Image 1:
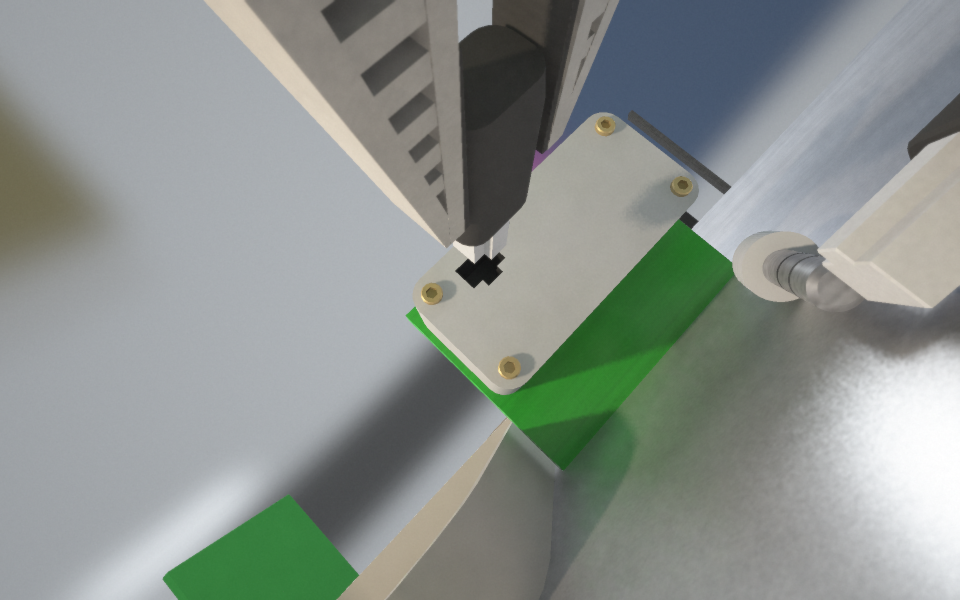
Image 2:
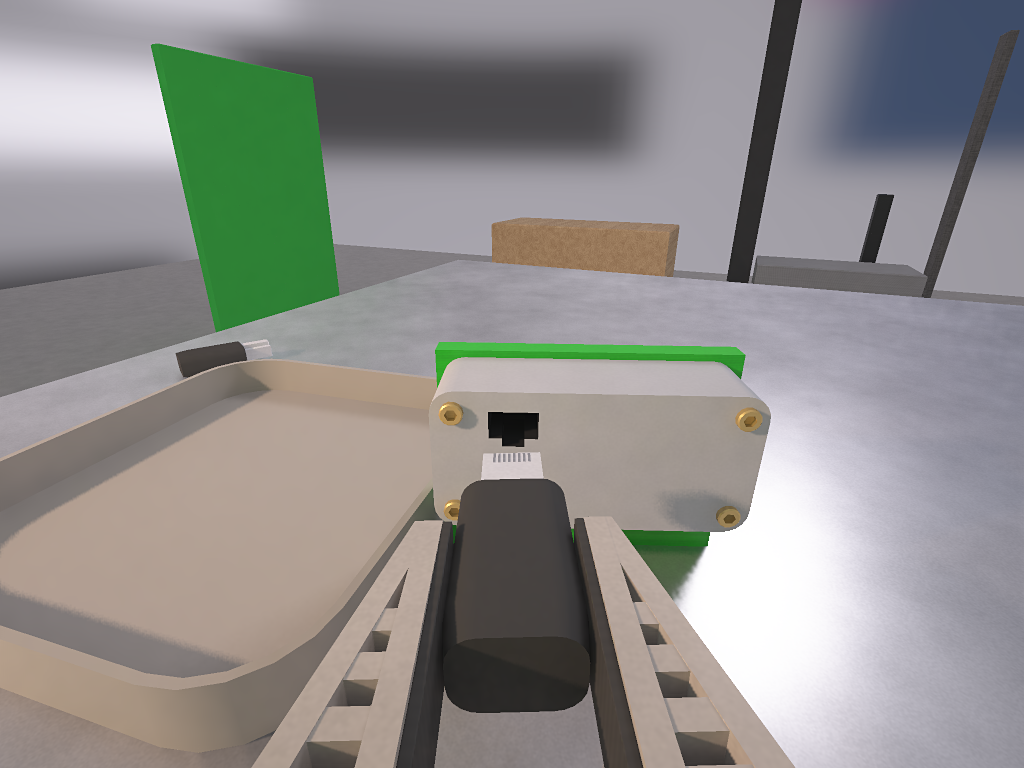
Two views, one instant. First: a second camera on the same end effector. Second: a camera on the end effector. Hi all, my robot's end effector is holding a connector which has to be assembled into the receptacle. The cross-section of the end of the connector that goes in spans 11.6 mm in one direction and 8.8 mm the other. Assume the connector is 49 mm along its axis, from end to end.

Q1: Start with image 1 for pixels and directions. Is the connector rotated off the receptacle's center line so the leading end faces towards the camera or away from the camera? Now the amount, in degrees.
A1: towards, 3°
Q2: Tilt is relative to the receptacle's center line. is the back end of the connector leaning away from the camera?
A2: yes
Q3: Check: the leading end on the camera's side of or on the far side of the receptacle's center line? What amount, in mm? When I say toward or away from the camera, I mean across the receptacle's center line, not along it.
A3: far side, 0.1 mm
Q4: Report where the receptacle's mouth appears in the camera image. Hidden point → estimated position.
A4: (480, 264)
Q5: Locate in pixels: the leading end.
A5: (481, 237)
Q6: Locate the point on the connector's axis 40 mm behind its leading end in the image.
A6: (481, 120)
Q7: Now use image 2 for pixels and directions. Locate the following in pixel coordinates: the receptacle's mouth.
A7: (513, 425)
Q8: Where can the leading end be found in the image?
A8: (512, 466)
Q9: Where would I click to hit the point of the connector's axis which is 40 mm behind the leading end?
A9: (515, 618)
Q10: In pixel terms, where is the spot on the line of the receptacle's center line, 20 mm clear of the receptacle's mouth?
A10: (510, 471)
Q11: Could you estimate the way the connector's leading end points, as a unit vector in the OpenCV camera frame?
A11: [-0.01, -0.35, 0.94]
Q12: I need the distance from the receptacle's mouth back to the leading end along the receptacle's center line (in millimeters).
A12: 18.1 mm
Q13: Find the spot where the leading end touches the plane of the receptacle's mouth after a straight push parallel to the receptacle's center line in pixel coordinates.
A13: (514, 425)
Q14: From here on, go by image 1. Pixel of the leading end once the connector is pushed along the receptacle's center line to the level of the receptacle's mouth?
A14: (480, 263)
